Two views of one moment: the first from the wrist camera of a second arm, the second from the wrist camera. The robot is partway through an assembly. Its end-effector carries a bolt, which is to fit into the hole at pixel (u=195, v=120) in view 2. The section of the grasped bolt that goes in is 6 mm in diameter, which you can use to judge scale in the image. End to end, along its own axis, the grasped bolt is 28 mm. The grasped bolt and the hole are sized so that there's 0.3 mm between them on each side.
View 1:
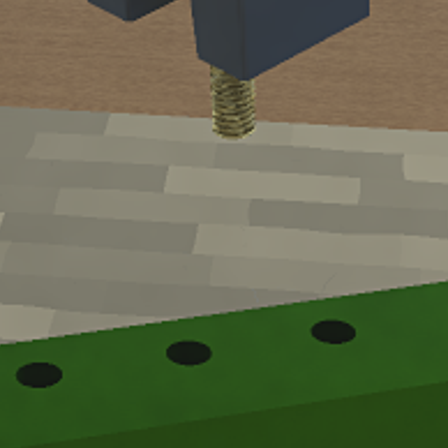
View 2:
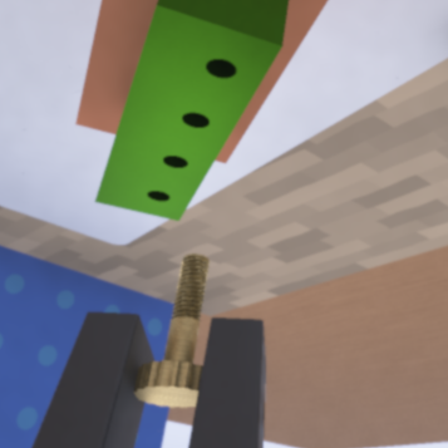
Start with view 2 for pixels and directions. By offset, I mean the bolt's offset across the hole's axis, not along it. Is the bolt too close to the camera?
No.
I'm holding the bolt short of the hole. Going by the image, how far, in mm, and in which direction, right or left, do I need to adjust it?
7 mm, left
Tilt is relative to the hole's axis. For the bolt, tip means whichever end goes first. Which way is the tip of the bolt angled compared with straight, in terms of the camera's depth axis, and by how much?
Away from the camera, 4°
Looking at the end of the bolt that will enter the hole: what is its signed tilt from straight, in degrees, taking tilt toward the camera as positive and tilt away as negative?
-4°
